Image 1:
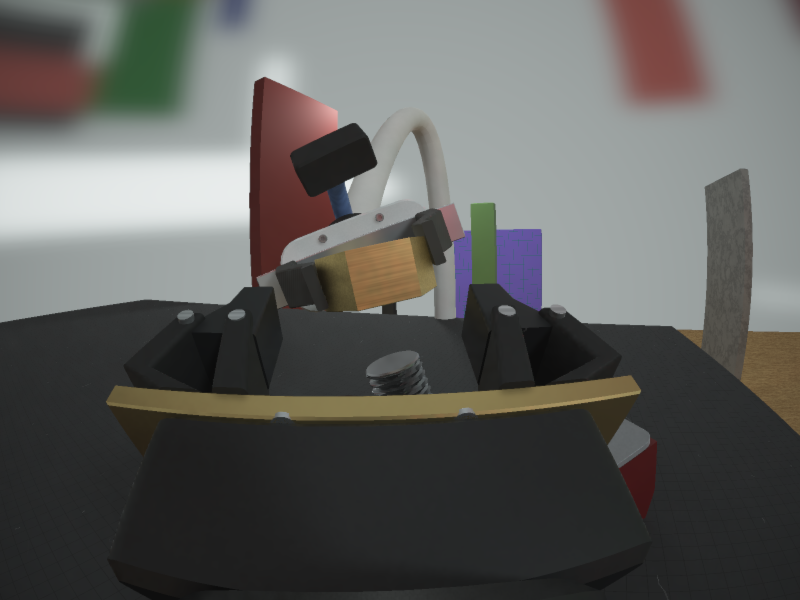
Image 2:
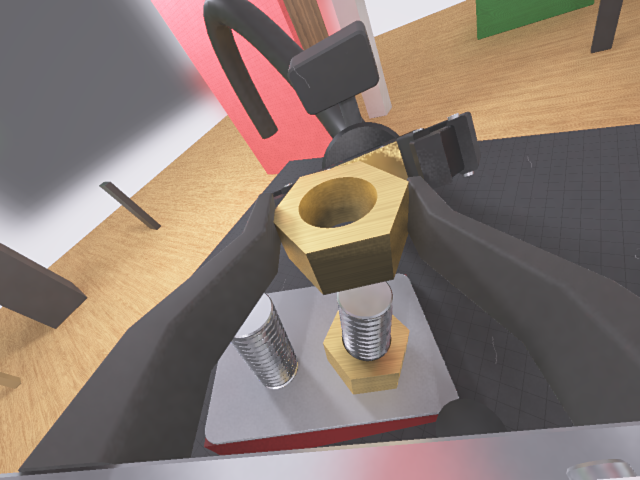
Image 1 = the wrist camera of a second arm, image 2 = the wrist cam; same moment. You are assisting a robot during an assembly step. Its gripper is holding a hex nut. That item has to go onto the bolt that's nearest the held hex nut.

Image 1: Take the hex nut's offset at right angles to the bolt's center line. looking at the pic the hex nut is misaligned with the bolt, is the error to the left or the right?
to the right

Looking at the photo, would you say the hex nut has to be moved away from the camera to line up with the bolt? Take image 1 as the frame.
Yes

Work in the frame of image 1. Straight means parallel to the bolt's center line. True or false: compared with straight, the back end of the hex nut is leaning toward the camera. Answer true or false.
false

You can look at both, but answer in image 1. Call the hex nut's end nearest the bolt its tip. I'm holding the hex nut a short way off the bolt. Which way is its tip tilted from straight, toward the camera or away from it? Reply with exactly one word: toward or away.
toward

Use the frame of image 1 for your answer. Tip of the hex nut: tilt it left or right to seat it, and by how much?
Right by 6°

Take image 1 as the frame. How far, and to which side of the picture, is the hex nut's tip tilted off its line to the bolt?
6° to the left
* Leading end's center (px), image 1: (382, 299)
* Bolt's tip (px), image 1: (391, 362)
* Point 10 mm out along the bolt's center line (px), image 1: (383, 339)
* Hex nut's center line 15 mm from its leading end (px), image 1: (374, 261)
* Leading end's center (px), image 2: (348, 244)
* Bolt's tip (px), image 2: (364, 293)
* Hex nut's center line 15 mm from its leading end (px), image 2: (340, 213)
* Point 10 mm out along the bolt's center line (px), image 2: (363, 278)
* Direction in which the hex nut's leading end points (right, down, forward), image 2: [0.24, 0.69, 0.69]
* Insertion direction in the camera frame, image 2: [0.13, 0.73, 0.67]
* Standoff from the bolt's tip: 26.1 mm
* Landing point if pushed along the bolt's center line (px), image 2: (352, 288)
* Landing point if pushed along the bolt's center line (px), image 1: (403, 360)
